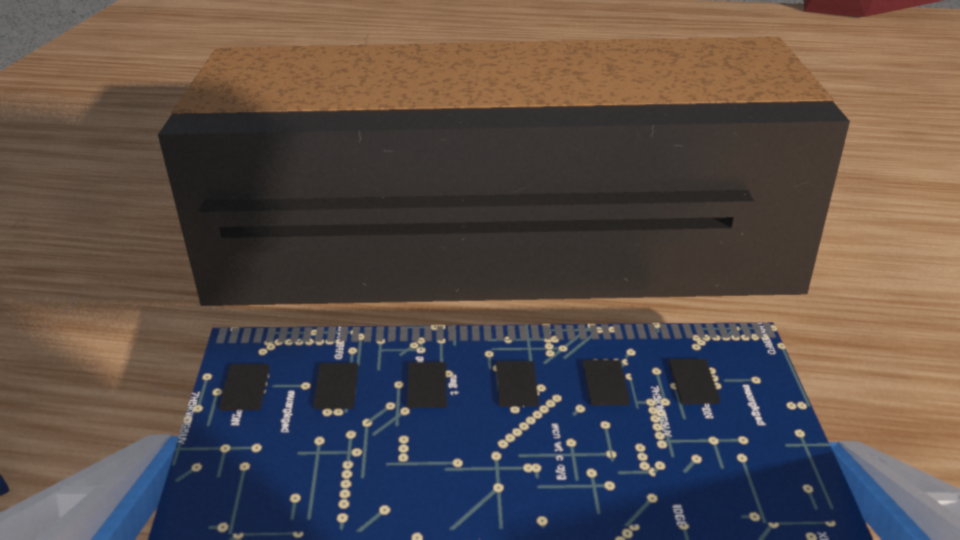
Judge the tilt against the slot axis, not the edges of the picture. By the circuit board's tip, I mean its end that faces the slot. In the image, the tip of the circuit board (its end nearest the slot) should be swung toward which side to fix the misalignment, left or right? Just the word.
right
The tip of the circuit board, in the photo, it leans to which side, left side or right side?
left
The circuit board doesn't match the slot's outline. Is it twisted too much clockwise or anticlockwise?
clockwise
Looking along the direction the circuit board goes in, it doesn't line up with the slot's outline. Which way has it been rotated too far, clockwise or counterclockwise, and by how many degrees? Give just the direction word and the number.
clockwise 2.2
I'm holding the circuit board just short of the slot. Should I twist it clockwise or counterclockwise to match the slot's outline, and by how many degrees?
Counterclockwise, 2.2 degrees.
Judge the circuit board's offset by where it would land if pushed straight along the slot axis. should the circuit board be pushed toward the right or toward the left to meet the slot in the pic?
toward the left
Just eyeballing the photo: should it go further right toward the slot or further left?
It should go further left.
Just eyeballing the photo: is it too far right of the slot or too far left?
It's too far right.
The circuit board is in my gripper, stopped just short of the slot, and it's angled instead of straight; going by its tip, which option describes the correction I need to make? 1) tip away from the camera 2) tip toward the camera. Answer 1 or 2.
1
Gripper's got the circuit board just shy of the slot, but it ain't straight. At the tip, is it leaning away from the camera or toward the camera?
Toward
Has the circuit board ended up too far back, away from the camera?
Yes
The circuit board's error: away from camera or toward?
Away from the camera.
